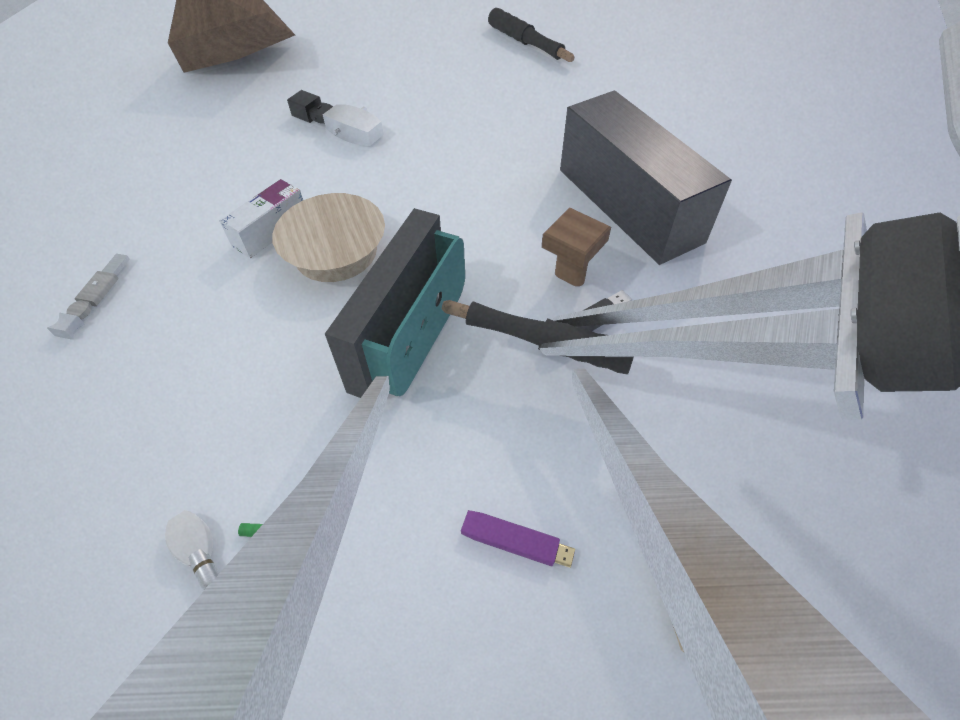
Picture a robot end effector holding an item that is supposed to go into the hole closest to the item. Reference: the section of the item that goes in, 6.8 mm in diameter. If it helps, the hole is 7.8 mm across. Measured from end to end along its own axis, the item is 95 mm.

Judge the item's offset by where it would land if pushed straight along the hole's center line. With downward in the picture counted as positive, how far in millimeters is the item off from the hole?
+2 mm
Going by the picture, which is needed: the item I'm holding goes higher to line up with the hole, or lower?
higher
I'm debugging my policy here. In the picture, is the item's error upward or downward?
Downward
